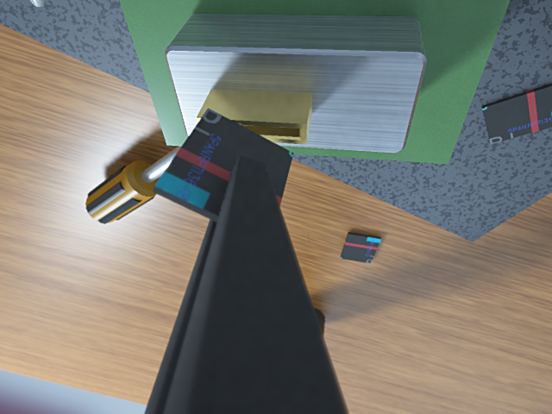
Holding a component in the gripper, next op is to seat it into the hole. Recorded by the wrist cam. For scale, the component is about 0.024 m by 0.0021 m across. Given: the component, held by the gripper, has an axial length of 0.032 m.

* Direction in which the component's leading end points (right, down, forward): [0.17, -0.64, 0.75]
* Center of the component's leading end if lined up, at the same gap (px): [250, 133]
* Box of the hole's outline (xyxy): [204, 124, 299, 138]
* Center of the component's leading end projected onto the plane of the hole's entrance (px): [251, 131]
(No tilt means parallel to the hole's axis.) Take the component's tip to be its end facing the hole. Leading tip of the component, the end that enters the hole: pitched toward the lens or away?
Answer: Away
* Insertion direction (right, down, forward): [0.16, -0.74, 0.66]
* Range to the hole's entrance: 9.9 cm
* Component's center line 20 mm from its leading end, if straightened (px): [231, 189]
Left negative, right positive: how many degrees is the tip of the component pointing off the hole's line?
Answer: 3°
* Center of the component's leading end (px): [250, 133]
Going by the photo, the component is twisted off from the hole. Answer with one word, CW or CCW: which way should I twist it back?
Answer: CCW
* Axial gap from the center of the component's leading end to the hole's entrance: 1 mm
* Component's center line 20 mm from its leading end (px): [229, 180]
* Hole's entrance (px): [251, 131]
